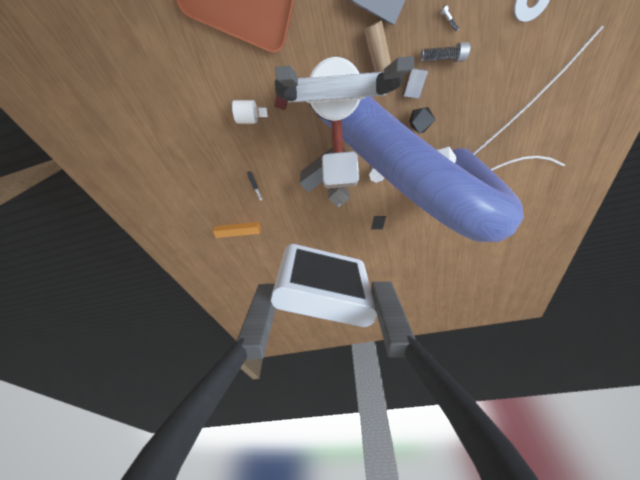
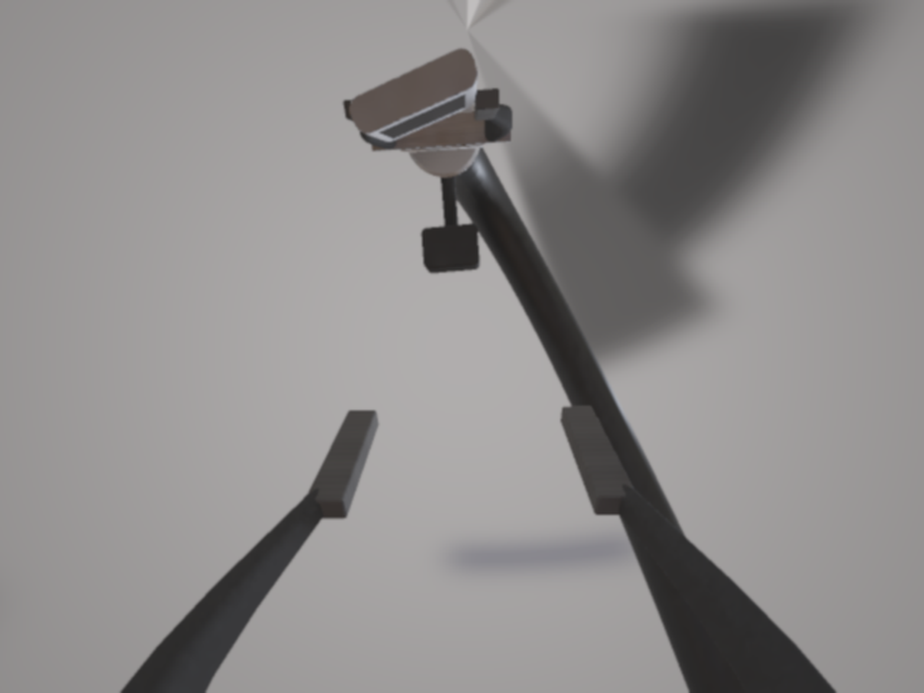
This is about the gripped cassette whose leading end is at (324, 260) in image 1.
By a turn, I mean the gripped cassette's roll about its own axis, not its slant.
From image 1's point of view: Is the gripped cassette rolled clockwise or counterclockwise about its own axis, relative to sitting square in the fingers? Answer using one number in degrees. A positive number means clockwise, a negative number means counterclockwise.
+16.7
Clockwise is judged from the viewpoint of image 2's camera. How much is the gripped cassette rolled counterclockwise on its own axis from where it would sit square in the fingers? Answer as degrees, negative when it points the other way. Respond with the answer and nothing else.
+16.7
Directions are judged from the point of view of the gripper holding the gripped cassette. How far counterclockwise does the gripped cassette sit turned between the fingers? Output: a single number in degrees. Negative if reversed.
-16.7
